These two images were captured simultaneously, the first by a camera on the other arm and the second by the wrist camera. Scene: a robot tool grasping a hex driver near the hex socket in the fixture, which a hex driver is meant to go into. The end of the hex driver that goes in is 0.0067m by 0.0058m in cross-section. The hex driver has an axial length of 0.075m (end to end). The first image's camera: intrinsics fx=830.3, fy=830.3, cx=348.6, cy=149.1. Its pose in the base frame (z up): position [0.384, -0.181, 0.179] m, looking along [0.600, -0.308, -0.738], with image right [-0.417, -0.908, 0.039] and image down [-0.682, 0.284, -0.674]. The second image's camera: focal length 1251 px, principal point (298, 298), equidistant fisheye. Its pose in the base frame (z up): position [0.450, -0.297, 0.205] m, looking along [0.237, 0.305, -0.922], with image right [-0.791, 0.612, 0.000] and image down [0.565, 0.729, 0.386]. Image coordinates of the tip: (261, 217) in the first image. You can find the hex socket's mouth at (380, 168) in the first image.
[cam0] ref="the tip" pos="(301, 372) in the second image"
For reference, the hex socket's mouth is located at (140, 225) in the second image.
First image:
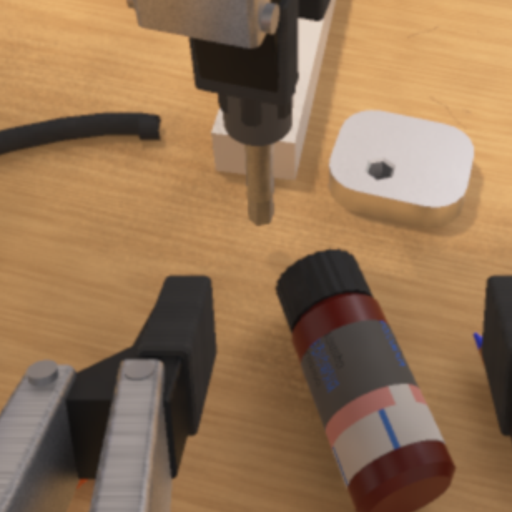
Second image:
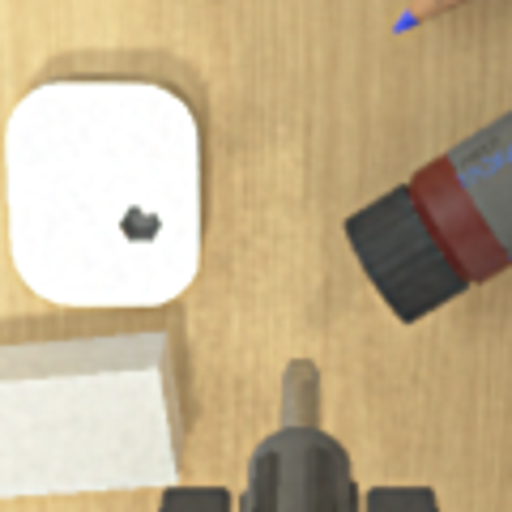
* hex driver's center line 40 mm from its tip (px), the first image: (257, 105)
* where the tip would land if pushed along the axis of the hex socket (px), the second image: (301, 363)
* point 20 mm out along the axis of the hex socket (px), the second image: (125, 268)
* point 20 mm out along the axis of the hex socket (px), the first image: (385, 117)
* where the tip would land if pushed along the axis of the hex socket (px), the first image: (261, 225)
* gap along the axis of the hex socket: 3.5 mm
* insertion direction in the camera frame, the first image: [-0.04, 0.67, 0.74]
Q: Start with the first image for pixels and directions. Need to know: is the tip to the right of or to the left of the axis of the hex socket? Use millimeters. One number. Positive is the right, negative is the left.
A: -31.3
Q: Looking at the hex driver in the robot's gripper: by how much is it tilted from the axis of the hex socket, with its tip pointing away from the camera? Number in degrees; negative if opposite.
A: 0
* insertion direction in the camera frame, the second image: [0.00, -0.39, 0.92]
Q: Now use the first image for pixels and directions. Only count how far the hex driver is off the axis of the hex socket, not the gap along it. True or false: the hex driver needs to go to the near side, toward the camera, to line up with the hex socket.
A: False
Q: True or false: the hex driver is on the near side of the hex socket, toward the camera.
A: True
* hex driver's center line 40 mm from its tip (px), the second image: (299, 489)
